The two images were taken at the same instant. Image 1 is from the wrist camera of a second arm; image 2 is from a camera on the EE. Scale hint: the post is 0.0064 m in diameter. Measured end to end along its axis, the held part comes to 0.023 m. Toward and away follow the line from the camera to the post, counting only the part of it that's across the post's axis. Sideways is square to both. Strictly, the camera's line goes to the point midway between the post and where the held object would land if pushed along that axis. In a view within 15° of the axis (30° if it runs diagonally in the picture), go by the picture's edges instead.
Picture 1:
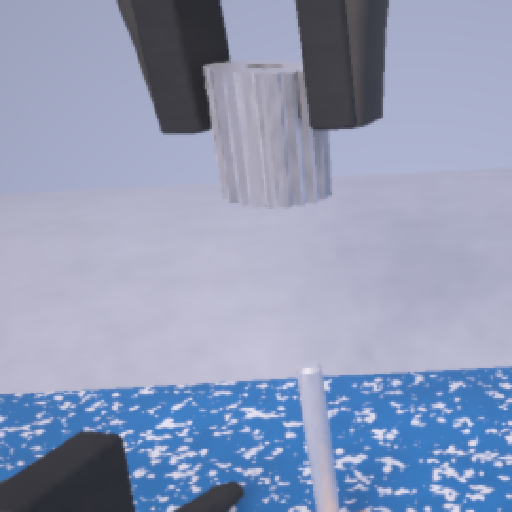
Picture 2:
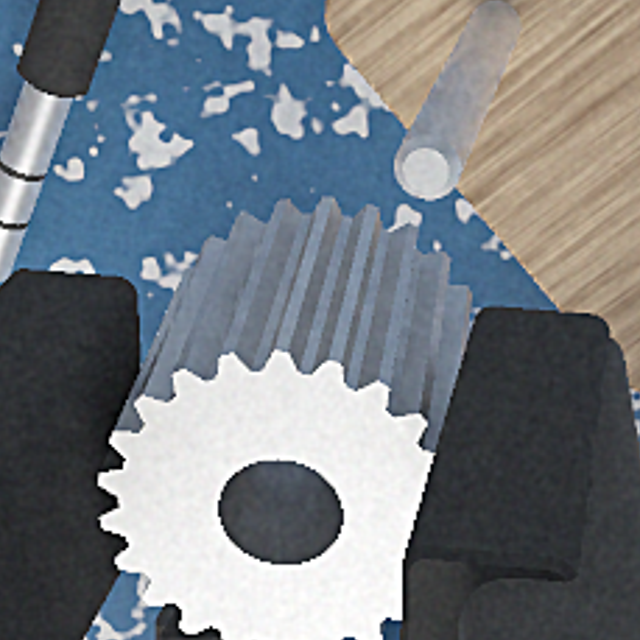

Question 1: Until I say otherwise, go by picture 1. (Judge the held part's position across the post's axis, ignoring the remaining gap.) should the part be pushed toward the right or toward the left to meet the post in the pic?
toward the right
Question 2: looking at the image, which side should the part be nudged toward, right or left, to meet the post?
right
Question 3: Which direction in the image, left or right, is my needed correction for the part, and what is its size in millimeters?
Right, 1.7 mm
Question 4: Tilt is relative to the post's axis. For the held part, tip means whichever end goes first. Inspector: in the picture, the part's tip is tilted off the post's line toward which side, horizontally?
Left
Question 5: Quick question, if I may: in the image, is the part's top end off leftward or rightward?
It is off 2° rightward.
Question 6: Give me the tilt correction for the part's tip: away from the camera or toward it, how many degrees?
Toward the camera, 6°
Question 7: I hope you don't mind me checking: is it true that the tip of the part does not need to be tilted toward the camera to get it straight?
No
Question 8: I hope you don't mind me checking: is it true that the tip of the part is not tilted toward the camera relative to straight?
Yes
